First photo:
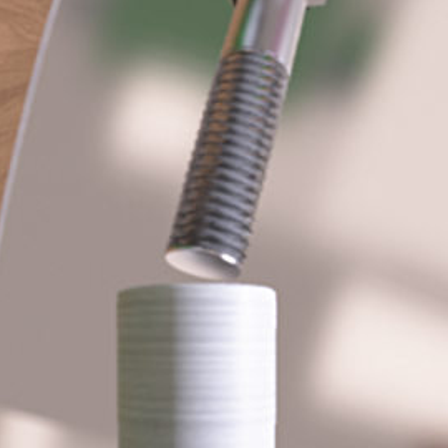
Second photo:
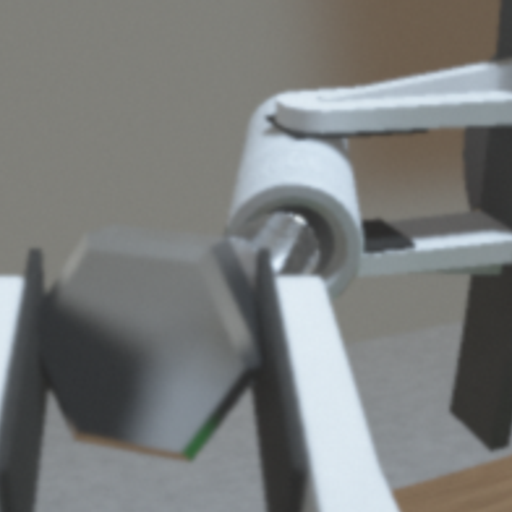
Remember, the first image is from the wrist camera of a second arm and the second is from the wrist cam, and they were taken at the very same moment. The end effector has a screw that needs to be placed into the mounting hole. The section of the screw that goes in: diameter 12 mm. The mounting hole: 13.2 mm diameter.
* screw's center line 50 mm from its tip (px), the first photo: x=270, y=8
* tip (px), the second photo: x=281, y=251
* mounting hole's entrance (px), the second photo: x=292, y=248
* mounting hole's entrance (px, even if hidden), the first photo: x=195, y=291
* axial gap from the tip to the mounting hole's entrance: 3.7 mm
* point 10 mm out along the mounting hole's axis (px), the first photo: x=195, y=220
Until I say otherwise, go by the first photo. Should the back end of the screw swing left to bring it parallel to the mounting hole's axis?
yes
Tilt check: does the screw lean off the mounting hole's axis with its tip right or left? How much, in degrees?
left, 14°
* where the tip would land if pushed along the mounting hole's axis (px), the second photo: x=281, y=242
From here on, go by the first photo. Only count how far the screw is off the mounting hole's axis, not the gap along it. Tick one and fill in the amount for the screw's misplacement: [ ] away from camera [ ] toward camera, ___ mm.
Away from camera, 1.8 mm
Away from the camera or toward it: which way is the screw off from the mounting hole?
away
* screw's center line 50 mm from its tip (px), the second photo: x=191, y=313
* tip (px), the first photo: x=202, y=266
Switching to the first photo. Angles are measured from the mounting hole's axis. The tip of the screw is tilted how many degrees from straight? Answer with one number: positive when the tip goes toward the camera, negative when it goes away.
+10°
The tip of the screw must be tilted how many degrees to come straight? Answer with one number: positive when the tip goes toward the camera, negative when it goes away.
-10°
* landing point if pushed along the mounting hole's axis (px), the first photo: x=202, y=292
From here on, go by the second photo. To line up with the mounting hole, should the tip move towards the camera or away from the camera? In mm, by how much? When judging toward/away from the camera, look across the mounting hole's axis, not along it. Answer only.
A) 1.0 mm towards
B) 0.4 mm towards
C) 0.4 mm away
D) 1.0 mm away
D
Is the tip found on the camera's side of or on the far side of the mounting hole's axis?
camera's side
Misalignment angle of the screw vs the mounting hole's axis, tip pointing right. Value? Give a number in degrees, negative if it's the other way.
10
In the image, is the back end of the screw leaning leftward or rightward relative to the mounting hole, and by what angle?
Leftward, 10°
